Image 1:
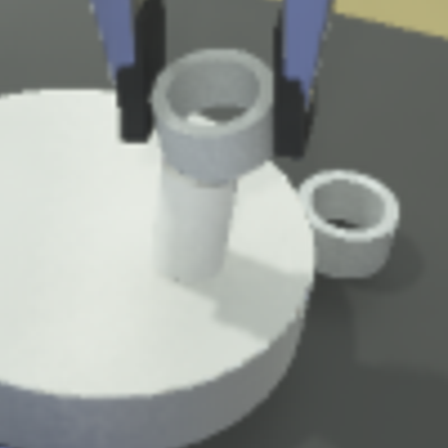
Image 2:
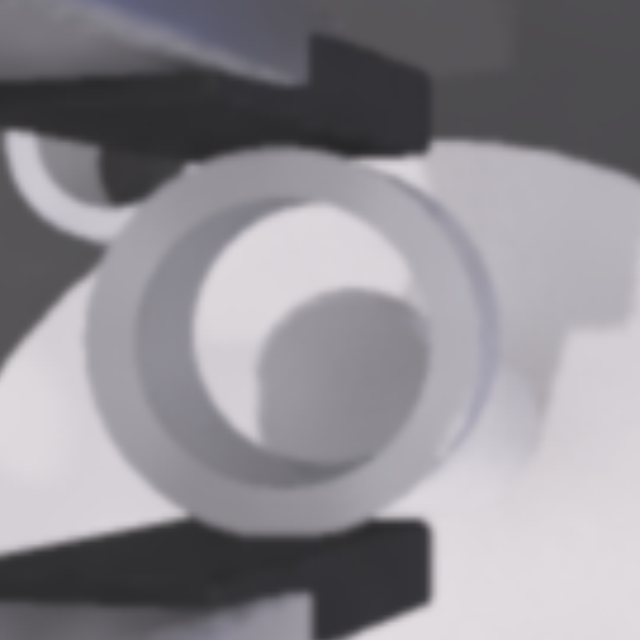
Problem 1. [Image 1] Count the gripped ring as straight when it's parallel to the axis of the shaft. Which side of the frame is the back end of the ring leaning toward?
Left

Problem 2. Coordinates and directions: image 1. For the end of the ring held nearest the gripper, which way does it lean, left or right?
left

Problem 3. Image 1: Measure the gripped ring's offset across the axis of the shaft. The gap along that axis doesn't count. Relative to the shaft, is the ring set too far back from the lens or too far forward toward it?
Too far forward toward the lens, 2 mm.

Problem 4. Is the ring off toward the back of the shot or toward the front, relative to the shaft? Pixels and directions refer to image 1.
Toward the front

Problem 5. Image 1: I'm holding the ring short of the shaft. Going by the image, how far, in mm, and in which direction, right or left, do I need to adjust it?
3 mm, left

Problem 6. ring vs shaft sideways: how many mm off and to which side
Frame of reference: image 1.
3 mm, right

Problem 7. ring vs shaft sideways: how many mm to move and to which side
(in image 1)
3 mm, left

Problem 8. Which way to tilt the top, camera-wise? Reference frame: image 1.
Away from the camera.

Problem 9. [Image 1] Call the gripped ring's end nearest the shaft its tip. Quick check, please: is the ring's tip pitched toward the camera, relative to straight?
No
